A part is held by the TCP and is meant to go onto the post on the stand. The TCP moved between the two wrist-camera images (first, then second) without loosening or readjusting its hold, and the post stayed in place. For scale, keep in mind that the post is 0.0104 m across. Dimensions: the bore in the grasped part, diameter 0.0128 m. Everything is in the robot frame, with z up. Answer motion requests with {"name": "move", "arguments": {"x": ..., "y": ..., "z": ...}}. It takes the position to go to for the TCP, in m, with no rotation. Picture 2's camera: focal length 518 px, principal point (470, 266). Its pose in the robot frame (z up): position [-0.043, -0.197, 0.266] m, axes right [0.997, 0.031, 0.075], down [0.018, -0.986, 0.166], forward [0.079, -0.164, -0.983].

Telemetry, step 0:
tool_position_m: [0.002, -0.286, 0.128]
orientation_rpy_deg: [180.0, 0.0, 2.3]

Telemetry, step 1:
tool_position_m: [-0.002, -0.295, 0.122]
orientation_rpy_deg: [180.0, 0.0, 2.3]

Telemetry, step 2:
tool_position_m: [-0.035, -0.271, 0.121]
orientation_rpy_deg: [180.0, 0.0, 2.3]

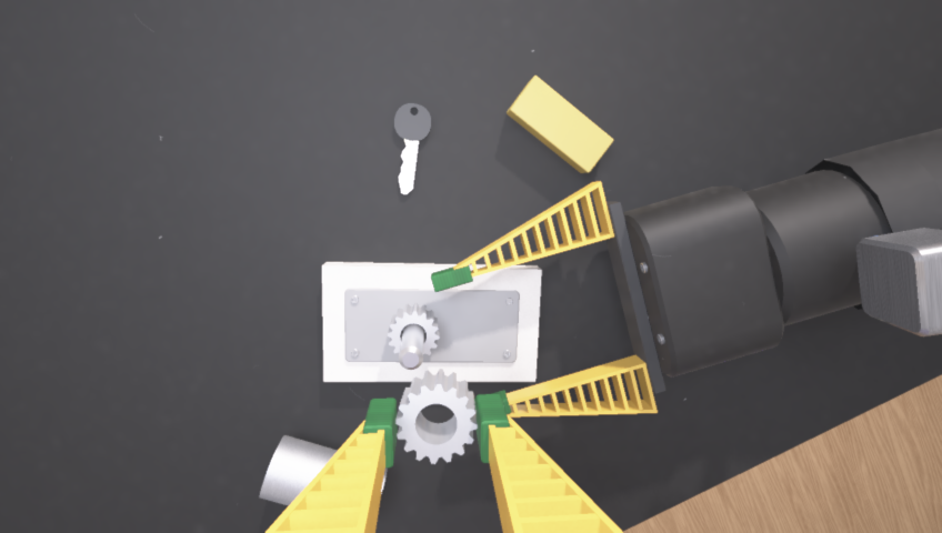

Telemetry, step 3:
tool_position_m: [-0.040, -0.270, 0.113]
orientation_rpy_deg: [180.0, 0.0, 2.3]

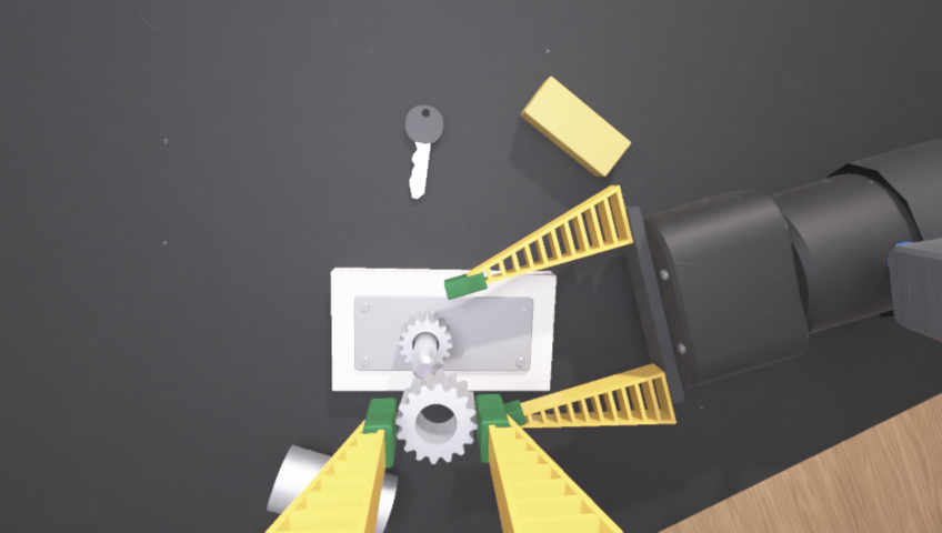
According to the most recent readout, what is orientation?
[180.0, 0.0, 2.3]
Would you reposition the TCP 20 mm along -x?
{"name": "move", "arguments": {"x": -0.060, "y": -0.270, "z": 0.113}}
